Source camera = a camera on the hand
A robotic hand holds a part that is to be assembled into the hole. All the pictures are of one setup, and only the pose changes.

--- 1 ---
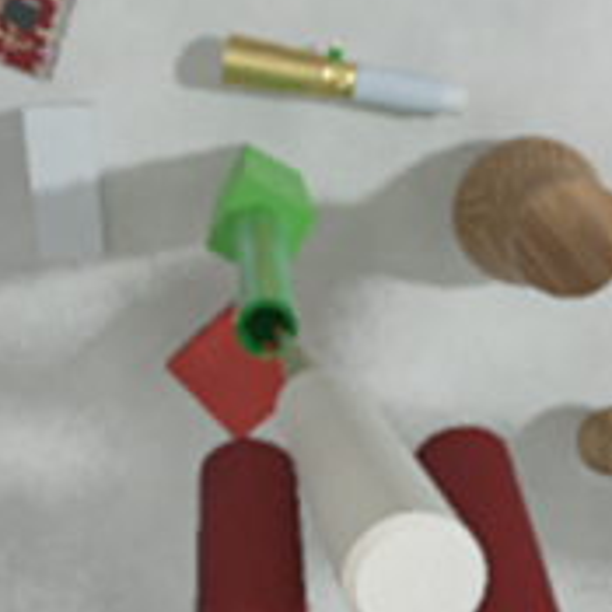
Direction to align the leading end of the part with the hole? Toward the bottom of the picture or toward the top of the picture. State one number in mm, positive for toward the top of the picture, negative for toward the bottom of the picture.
-0.9
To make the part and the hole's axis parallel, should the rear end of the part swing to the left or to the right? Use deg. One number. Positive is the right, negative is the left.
-5
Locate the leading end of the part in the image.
[278, 330]
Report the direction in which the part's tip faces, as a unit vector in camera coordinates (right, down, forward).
[-0.07, -0.26, 0.96]

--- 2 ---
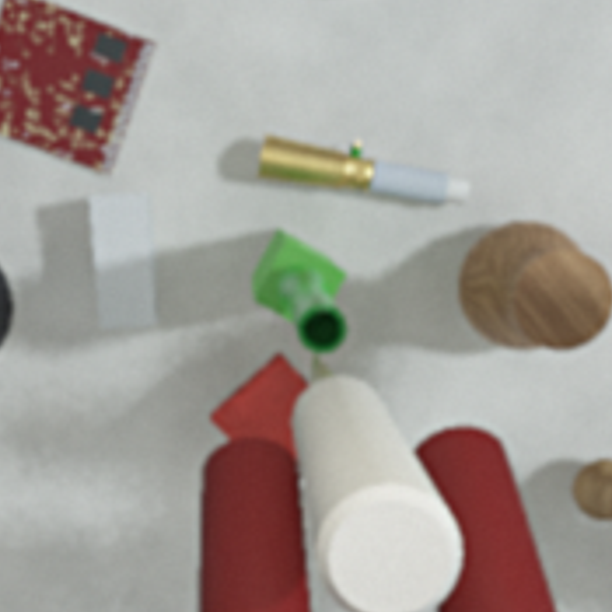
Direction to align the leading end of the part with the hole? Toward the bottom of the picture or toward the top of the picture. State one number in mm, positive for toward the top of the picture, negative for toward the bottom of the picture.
-2.1
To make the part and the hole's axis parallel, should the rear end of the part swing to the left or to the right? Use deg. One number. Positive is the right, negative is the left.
0
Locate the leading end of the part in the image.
[315, 358]
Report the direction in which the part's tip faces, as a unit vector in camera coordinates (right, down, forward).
[0.00, -0.19, 0.98]

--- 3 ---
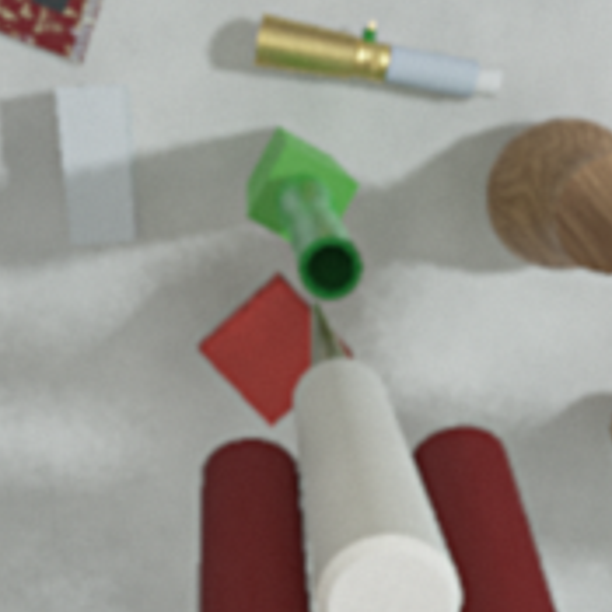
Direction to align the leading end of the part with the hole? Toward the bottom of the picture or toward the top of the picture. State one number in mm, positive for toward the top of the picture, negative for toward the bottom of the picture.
6.1
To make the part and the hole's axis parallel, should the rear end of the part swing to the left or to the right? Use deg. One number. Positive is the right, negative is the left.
0
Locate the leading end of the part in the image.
[316, 307]
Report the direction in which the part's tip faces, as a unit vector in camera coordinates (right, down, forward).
[0.00, -0.31, 0.95]

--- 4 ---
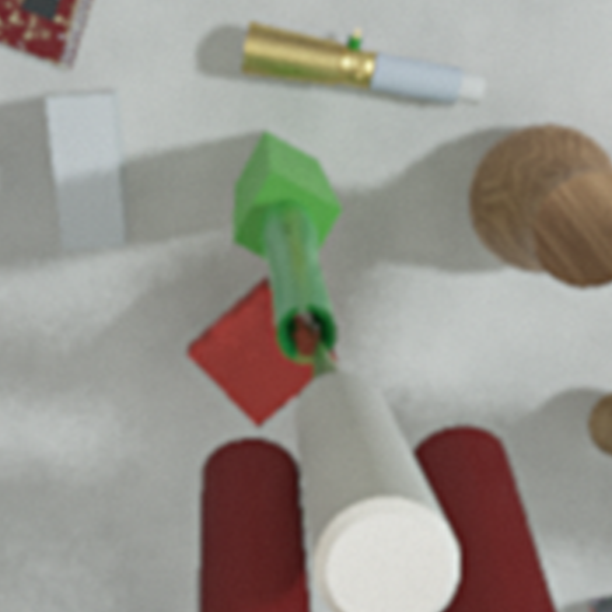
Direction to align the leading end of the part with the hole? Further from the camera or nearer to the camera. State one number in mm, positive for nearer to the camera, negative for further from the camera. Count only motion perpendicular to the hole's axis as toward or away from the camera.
-0.8
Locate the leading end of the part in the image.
[318, 344]
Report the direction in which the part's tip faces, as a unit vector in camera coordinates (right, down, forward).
[0.01, -0.22, 0.97]

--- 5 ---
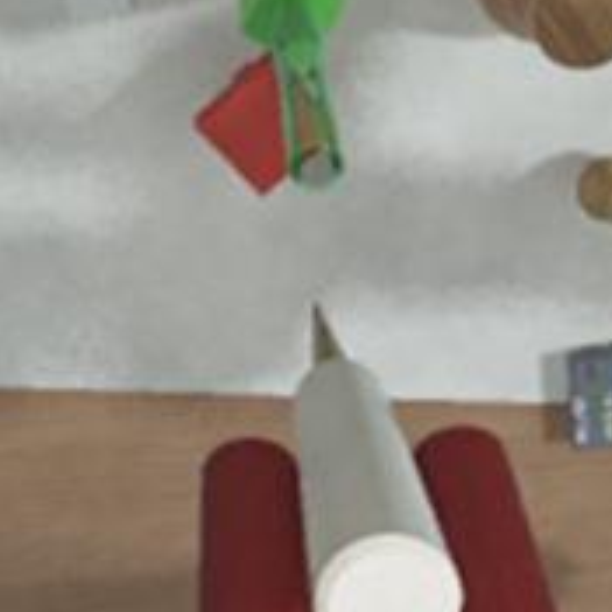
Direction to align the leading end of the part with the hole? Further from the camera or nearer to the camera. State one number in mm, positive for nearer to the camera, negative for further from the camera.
6.2
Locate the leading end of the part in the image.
[316, 307]
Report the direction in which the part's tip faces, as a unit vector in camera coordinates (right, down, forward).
[0.00, -0.31, 0.95]

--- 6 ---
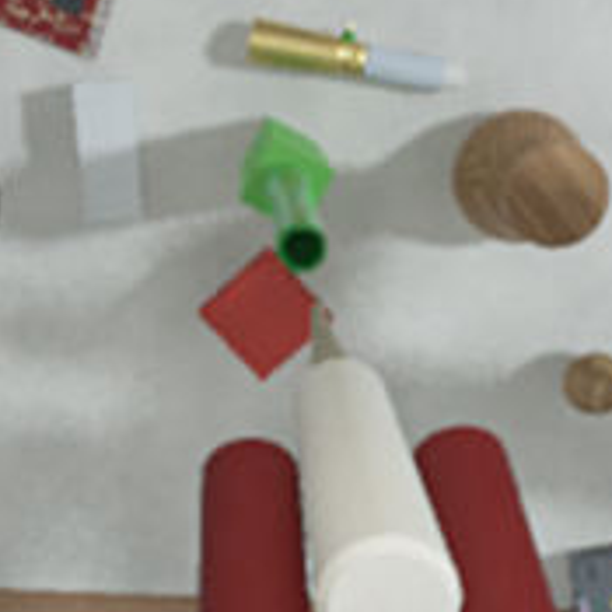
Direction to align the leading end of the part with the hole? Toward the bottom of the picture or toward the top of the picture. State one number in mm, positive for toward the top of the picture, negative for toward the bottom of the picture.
0.0
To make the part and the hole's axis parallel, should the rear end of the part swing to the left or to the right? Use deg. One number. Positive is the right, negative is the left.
0
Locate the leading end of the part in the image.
[316, 307]
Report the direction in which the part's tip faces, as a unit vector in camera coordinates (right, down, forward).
[0.00, -0.31, 0.95]

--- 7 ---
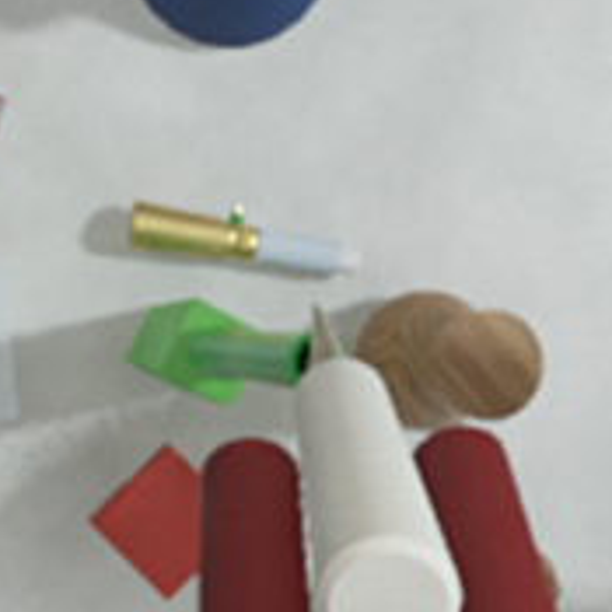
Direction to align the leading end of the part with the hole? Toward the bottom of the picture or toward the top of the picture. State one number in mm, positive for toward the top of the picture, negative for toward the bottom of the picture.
-9.6
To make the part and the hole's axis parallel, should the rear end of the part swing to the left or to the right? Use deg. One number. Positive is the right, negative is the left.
11
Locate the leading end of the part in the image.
[316, 307]
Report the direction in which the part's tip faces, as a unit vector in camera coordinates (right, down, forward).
[0.00, -0.31, 0.95]

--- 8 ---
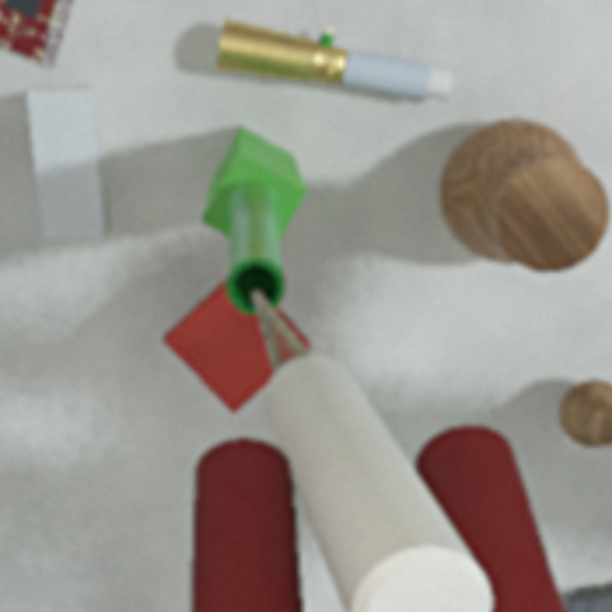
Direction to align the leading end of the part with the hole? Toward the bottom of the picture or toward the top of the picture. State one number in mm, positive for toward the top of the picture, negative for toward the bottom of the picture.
-3.4
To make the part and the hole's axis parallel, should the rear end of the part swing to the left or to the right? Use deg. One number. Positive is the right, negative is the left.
-7
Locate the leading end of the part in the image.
[256, 295]
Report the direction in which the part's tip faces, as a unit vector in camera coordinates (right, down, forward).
[-0.12, -0.34, 0.93]
